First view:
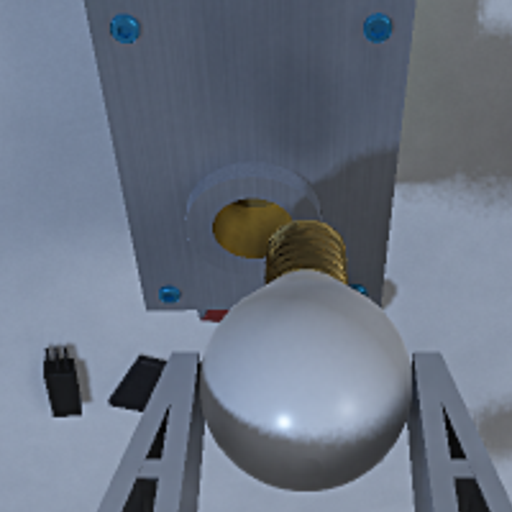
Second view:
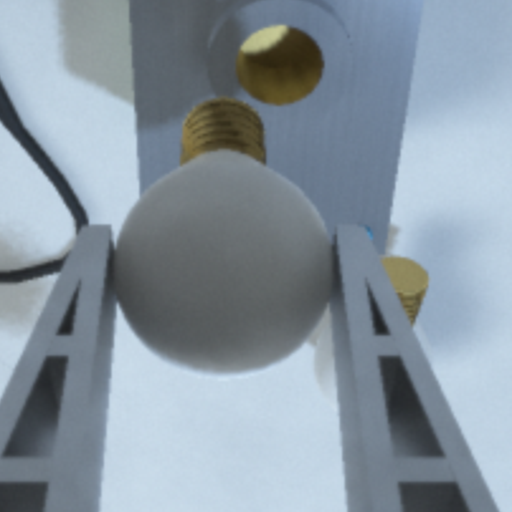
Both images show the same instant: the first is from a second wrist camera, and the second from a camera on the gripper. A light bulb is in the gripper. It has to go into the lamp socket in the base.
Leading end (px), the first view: (306, 250)
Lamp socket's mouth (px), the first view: (253, 229)
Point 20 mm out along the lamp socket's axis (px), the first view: (252, 311)
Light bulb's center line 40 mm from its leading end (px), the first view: (306, 424)
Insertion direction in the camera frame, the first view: [-0.02, -0.82, 0.57]
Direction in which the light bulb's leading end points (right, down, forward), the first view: [0.00, -0.74, 0.67]
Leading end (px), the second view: (223, 128)
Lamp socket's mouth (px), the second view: (279, 66)
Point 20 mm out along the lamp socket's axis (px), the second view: (282, 127)
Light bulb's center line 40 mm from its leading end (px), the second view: (223, 309)
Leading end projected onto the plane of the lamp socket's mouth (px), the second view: (224, 95)
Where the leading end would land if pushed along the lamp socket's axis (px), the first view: (304, 205)
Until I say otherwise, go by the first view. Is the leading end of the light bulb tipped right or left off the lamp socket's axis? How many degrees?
Right, 1°
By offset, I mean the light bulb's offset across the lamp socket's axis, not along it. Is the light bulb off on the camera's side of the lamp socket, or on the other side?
the camera's side
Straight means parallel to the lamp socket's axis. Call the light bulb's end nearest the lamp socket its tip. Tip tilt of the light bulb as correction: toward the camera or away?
As correction, the tip should be tilted 7° toward the camera.
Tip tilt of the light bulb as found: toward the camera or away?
As found, the tip is tilted 7° away from the camera.
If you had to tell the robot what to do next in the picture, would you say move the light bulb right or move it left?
I'd say move it left.
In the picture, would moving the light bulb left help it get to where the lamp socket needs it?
Yes
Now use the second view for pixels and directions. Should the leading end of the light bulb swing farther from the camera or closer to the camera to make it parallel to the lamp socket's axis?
Farther
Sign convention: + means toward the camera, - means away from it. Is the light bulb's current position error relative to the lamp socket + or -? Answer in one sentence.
The error is -.
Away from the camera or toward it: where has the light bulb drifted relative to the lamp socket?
Away from it
